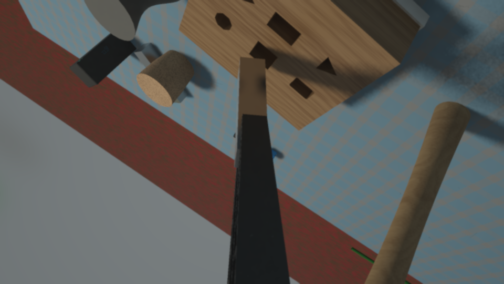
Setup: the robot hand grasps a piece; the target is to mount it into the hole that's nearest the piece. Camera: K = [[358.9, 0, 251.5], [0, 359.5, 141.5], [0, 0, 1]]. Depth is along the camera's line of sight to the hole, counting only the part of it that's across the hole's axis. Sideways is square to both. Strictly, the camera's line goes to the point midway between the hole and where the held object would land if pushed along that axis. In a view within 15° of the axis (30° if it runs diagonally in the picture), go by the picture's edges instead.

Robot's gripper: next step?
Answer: Tilt the piece's back end 24 deg to the left and 22 deg away from the viewer, pivoting on its tip. Roll it 20 deg clockwise, as seen from its back end. Shift the piece 1 mm to the right. Then push it straight in.
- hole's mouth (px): [263, 55]
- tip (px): [251, 68]
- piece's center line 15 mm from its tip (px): [251, 89]
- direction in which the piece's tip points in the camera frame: [0.00, -0.77, 0.64]
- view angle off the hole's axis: 52 deg
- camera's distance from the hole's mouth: 18.0 cm
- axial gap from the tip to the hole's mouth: 10 mm
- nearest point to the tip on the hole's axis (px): [252, 68]
